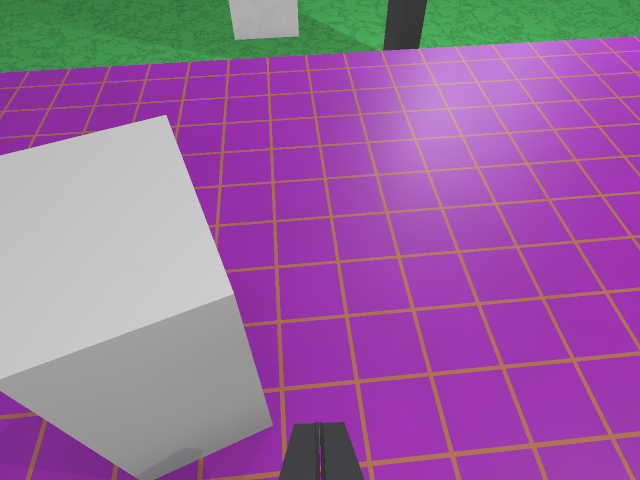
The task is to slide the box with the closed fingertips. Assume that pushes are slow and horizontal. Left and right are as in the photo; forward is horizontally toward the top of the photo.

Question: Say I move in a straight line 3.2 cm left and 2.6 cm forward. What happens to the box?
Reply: It slides along with almost no turn.
